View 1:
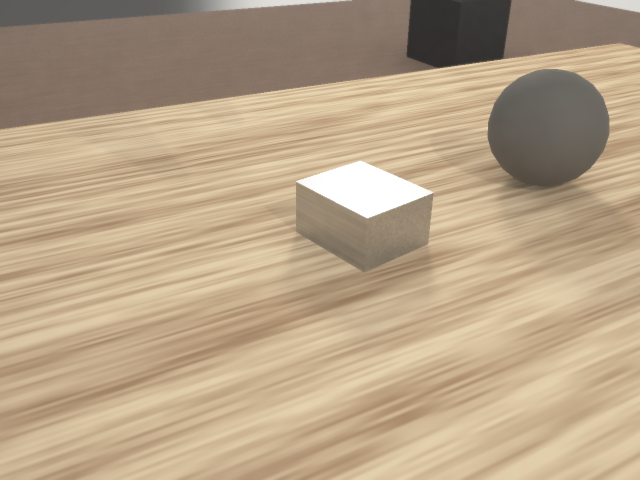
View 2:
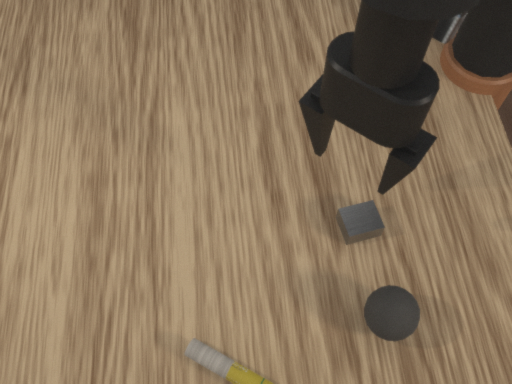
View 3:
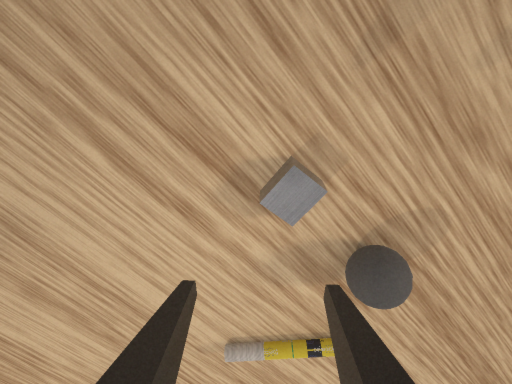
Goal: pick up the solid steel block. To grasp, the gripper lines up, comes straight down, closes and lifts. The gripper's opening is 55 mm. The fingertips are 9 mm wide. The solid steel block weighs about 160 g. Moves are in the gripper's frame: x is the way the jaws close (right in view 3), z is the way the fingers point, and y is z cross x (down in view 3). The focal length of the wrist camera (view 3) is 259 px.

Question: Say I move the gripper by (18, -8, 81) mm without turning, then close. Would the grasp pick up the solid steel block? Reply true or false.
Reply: true

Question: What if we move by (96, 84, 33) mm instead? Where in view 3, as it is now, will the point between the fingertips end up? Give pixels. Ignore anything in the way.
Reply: (400, 347)

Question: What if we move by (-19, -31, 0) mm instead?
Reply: (210, 227)

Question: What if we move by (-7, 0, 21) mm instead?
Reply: (247, 256)

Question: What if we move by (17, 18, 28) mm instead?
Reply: (290, 275)
